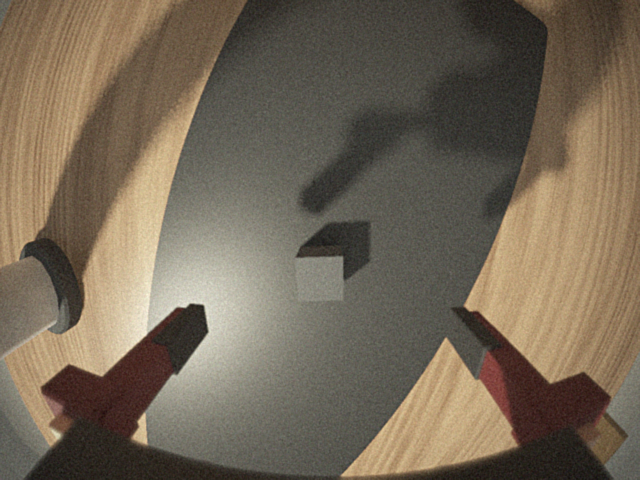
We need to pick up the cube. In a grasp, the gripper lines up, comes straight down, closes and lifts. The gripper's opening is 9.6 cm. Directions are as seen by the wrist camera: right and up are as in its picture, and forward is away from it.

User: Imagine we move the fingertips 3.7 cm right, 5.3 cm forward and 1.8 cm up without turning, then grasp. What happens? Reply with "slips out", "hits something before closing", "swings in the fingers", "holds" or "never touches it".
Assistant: hits something before closing

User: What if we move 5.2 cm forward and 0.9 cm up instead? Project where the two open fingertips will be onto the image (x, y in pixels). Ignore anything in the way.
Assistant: (241, 279) and (409, 281)

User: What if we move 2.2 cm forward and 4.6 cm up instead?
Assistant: (223, 209) and (429, 211)

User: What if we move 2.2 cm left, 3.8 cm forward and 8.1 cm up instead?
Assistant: (199, 152) and (374, 148)

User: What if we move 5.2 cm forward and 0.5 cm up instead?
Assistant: (241, 286) and (408, 288)

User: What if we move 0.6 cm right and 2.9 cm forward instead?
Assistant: (240, 304) and (433, 305)

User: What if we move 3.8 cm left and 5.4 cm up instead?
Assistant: (132, 189) and (355, 181)

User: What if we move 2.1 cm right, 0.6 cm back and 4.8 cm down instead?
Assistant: (261, 429) and (477, 418)

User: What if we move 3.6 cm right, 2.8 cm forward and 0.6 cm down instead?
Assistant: (301, 317) and (483, 311)
